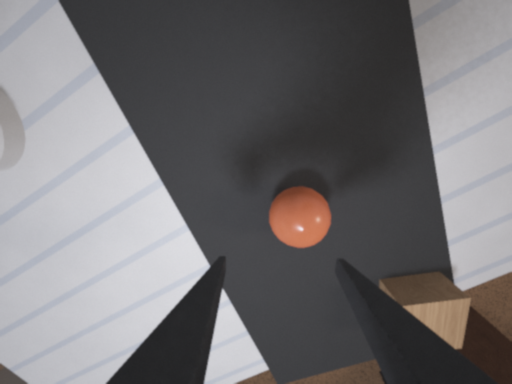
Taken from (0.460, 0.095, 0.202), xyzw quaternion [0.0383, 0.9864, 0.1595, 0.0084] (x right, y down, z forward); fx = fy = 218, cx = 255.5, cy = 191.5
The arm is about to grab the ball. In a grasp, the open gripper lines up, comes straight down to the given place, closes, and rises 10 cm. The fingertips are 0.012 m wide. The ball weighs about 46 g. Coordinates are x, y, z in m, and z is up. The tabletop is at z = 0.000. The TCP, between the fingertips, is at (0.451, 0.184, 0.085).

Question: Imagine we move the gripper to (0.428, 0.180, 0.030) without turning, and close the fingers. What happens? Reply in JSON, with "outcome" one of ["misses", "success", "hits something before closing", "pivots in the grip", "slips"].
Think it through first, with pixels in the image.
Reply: Open fingertips: (260, 217) and (340, 219)
Their height above the table: 0.030 m
Way in: clear.
The fingers overlap it by 0.023 m from their tips.
Width at the pads: 0.051 m
Once gripped, the pads press on it about 10° from head-on.
Weight: about 46 g
Center of mass: (299, 216), 0.000 m horizontally from the middle of where it's gripped
The pads can hold that.
Answer: {"outcome": "success"}
